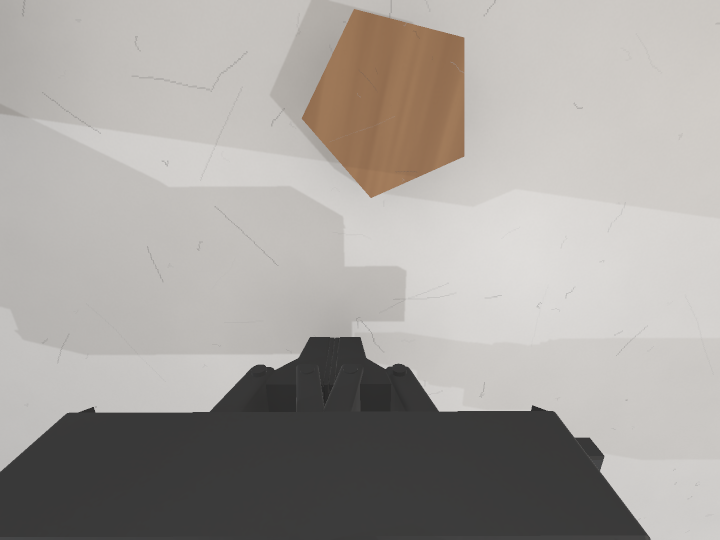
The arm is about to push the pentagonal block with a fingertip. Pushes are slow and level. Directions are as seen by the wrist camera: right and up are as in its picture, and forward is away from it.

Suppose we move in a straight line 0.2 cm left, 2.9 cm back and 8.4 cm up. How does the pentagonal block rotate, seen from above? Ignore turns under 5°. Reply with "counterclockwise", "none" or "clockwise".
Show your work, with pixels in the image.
The push goes from [335, 351] to [323, 93].
In the image, it goes mostly up.
The center of mass is at [388, 112].
The push's line passes left of the center of mass.
Pushing up, left of the center of mass, turns it clockwise.
Answer: clockwise
